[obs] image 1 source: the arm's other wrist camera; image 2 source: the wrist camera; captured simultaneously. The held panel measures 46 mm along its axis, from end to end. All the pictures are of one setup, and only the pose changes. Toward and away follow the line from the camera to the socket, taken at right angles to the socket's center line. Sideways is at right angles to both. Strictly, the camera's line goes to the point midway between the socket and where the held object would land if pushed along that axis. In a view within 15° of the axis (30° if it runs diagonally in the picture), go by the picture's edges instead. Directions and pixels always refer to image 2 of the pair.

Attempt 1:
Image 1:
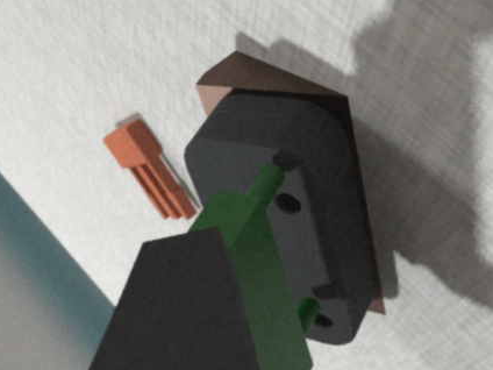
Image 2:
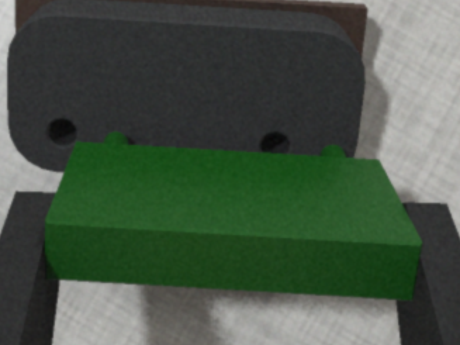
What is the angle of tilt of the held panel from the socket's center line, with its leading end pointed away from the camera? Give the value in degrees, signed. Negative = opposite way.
0
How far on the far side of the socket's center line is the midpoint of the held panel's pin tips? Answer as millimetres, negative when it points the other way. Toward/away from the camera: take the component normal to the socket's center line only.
+0.5
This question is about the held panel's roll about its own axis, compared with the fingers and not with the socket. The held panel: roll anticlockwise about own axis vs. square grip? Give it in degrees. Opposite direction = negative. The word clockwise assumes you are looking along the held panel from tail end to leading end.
-2
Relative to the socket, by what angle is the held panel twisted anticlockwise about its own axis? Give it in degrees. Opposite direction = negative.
0
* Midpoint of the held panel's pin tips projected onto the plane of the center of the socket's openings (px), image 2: [224, 145]

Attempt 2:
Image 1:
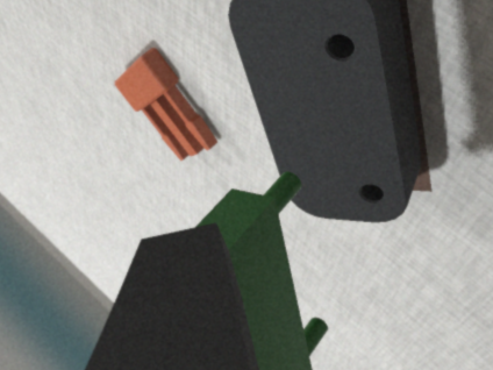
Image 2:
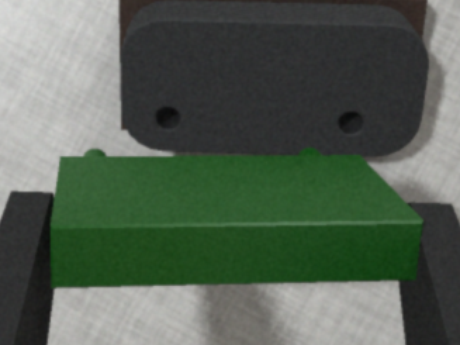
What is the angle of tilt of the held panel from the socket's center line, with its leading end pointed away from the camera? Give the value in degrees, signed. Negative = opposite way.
+8
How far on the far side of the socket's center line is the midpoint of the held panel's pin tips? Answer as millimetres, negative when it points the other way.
-6.4
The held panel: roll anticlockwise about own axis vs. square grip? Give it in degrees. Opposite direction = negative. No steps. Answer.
-1
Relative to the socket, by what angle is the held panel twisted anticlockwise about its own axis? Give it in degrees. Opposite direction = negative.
-1
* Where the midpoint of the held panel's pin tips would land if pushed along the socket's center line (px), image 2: [204, 99]

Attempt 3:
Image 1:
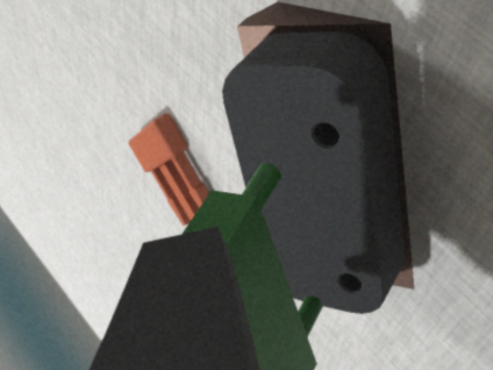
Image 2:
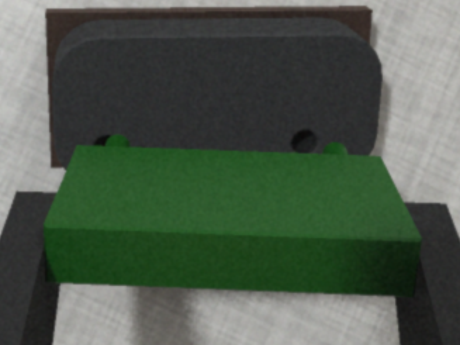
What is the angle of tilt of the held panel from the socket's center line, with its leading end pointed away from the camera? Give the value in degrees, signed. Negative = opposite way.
+3
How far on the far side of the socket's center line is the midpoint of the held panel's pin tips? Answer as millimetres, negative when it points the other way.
-3.8
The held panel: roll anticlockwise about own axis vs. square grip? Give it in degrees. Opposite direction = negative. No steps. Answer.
-1
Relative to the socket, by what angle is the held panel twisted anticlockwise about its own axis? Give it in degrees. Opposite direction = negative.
-1
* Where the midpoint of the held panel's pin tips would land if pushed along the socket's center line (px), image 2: [216, 125]

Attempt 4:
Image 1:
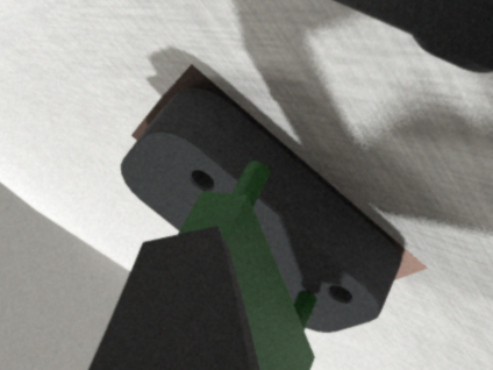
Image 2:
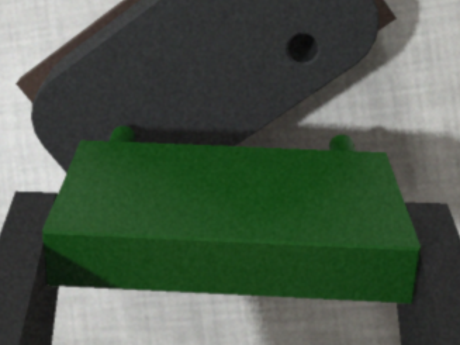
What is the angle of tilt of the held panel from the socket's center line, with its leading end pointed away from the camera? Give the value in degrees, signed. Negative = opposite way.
-3
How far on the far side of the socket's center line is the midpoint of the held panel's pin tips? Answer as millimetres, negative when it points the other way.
+5.7
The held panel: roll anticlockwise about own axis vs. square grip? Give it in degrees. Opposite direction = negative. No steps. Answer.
0
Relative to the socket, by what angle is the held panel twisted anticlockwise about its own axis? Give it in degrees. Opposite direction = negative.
-38
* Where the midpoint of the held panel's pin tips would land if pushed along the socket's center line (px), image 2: [231, 136]

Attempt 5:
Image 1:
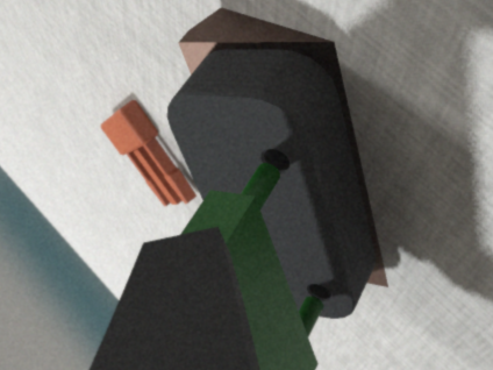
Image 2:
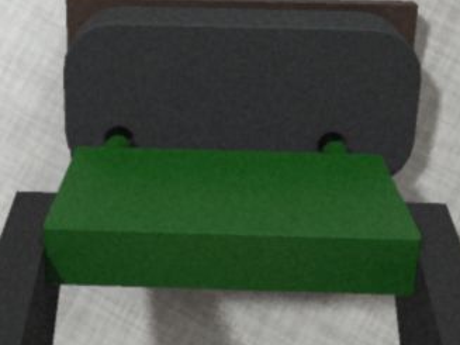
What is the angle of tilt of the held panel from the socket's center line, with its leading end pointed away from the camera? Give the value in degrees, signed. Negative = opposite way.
0
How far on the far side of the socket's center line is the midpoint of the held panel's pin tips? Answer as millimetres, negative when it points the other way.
0.0
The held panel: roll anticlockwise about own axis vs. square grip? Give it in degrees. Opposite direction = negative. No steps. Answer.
0
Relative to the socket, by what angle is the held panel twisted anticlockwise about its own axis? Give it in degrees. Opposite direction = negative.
0
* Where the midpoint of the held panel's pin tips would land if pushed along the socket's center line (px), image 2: [225, 143]
